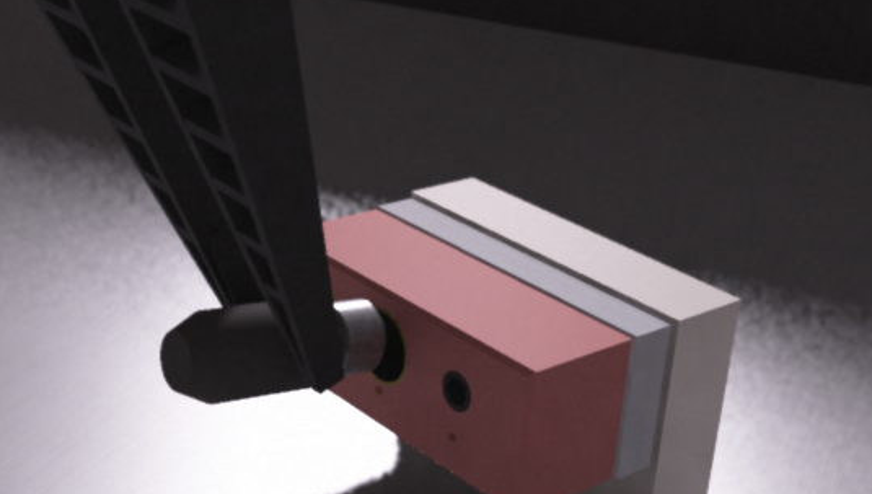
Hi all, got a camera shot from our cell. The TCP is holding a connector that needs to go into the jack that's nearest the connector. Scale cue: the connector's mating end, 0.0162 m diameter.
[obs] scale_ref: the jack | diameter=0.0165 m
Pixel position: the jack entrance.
[381, 346]

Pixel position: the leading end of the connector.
[370, 334]

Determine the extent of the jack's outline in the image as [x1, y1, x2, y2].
[359, 310, 405, 382]

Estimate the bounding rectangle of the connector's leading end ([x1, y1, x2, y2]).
[355, 308, 386, 359]

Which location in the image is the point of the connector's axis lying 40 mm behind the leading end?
[213, 356]

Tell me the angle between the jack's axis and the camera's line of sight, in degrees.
54.4°

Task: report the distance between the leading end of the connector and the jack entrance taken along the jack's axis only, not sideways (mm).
3.5 mm

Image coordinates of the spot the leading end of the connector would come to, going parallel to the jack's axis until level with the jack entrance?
[382, 330]

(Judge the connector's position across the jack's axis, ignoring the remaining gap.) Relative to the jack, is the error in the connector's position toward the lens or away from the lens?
Toward the lens

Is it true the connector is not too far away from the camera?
Yes

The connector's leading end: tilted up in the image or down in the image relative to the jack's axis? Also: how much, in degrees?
down, 6.8°

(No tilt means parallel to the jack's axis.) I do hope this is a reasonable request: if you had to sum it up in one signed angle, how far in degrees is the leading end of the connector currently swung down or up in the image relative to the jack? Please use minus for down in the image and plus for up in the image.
-6.8°
